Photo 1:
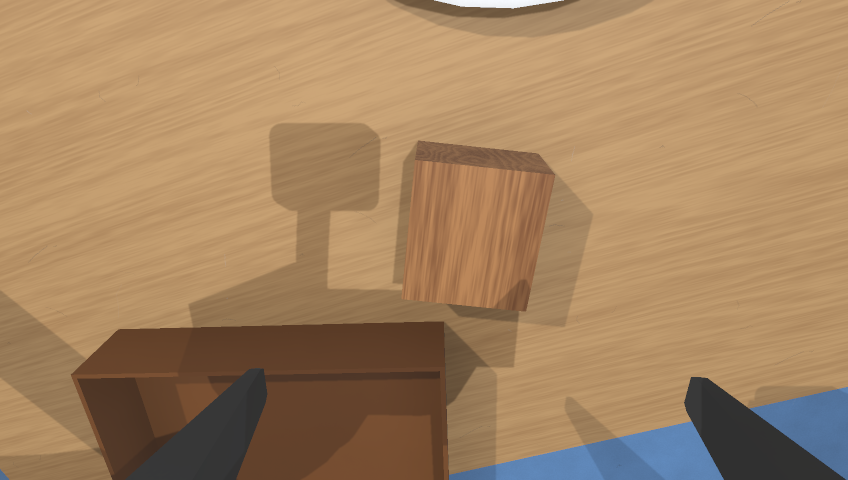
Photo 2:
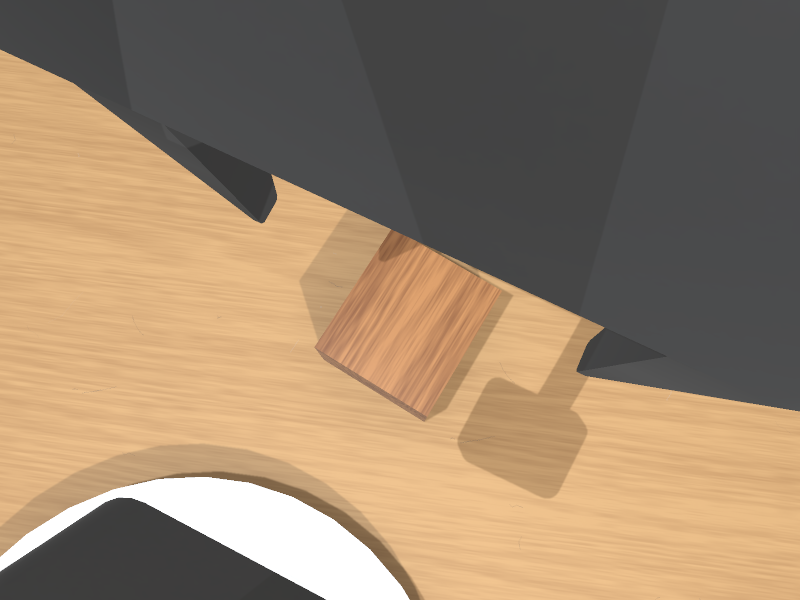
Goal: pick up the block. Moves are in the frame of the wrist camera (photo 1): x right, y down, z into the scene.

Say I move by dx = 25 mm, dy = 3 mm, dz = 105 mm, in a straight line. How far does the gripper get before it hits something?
All the way
